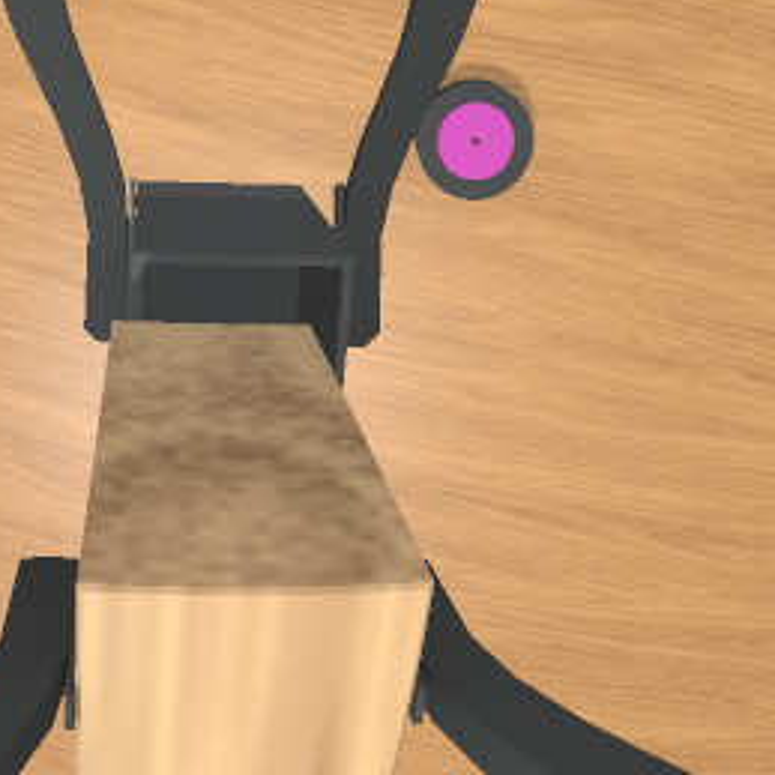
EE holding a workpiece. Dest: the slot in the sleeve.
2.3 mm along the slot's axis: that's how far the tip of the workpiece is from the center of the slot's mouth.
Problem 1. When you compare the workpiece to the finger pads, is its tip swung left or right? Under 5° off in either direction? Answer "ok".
ok
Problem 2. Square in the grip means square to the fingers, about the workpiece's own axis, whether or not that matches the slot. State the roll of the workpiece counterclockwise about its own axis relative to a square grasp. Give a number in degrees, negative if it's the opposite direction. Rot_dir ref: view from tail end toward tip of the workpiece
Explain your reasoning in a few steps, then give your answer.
Across its tip, its midline runs from x=112, y=410 to x=299, y=413
Square in the fingers, that would run from x=112, y=410 to x=299, y=413
So it's rolled about 0°
Final answer: 0
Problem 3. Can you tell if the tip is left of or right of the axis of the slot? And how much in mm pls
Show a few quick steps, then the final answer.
Tip at x=206, y=413, slot at x=238, y=359
Gap along the axis ≈ 2.3 mm
Pushed straight in, it lands at x=205, y=406
Its miss has a component of 40.3 px left
Scale that way ≈ 6.59 px/mm
Offset = 40.3 / 6.59 = 6.1 mm
Final answer: Left, 6.1 mm
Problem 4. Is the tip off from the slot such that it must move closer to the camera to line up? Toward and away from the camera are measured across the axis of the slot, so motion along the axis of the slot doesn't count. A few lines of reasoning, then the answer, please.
Tip at x=206, y=413, slot at x=238, y=359
Gap along the axis ≈ 2.3 mm
Pushed straight in, it lands at x=205, y=406
Its miss has a component of 40.9 px farther from the camera
Scale that way ≈ 5.95 px/mm
Offset = 40.9 / 5.95 = 6.9 mm
Final answer: Yes
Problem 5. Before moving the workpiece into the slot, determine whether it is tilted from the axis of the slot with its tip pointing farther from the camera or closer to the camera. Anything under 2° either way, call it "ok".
ok
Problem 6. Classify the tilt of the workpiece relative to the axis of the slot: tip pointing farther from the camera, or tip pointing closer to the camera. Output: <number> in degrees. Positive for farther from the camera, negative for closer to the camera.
+1
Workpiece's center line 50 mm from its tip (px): x=229, y=593
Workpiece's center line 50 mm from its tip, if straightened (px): x=229, y=601
